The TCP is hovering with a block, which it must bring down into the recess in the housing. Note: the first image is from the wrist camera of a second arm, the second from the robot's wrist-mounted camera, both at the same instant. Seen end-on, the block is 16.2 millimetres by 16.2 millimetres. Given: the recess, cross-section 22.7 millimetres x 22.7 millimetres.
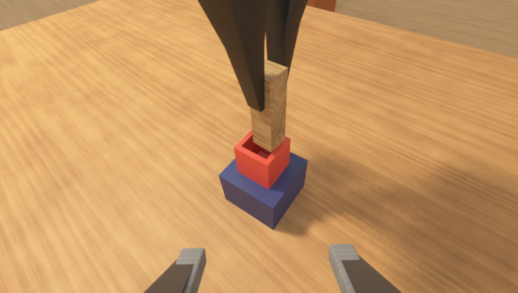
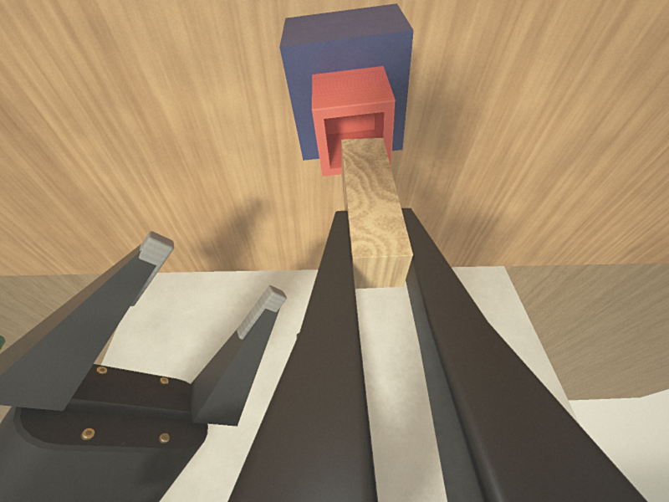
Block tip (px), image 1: (269, 140)
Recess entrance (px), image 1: (262, 142)
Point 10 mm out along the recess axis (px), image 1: (261, 133)
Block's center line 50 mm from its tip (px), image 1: (267, 81)
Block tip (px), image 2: (361, 156)
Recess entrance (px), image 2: (355, 142)
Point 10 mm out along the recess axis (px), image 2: (357, 157)
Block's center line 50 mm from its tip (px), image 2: (376, 252)
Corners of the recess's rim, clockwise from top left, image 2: (323, 118), (384, 111), (382, 163), (330, 168)
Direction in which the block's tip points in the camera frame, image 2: [-0.04, -0.78, 0.62]
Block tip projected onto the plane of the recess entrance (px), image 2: (360, 152)
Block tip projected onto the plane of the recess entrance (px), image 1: (269, 143)
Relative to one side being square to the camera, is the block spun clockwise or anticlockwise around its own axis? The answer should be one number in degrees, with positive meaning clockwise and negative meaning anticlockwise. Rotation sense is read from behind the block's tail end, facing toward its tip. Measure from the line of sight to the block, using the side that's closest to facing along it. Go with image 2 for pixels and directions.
11
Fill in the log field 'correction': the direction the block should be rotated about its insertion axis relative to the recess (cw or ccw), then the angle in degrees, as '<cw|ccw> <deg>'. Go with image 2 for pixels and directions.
ccw 4
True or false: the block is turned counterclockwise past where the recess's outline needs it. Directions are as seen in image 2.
False
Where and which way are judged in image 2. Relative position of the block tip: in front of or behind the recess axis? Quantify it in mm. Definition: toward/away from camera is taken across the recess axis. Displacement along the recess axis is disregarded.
Behind, 5 mm
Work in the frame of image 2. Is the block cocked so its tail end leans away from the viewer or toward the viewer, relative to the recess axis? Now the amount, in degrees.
0°
